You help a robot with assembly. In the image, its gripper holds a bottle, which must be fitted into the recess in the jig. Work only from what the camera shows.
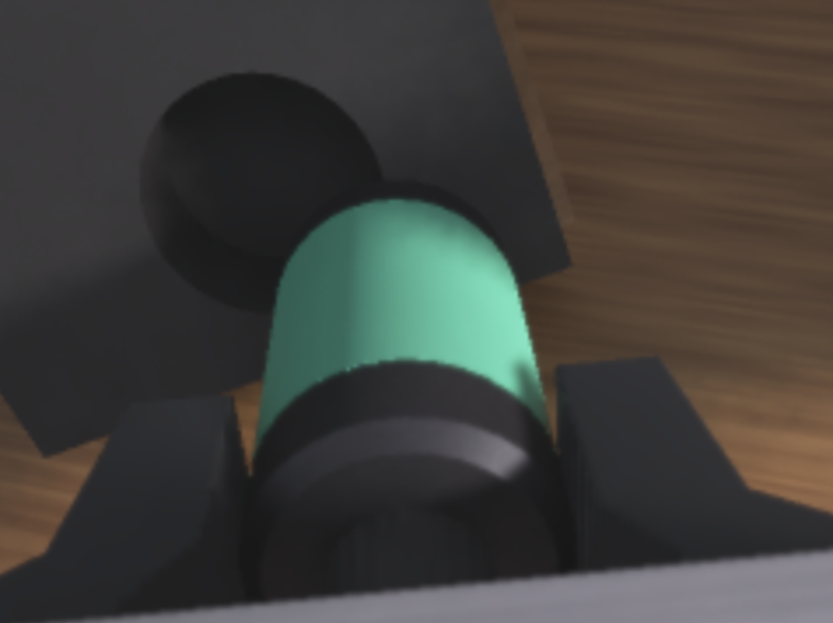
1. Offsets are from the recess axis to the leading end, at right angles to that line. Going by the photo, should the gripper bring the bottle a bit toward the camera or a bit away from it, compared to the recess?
A bit toward the camera, 7 mm.

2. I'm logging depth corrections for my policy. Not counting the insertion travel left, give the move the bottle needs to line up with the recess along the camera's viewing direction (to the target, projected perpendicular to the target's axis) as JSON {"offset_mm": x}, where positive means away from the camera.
{"offset_mm": -7}

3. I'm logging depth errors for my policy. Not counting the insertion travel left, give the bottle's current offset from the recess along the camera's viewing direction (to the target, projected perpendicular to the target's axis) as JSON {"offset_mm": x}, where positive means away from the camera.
{"offset_mm": 7}

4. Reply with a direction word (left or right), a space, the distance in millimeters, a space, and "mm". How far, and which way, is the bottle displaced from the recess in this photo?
right 17 mm

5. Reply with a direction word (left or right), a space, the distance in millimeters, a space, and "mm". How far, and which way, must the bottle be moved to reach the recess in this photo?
left 17 mm

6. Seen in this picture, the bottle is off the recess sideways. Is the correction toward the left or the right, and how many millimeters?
Toward the left, 17 mm
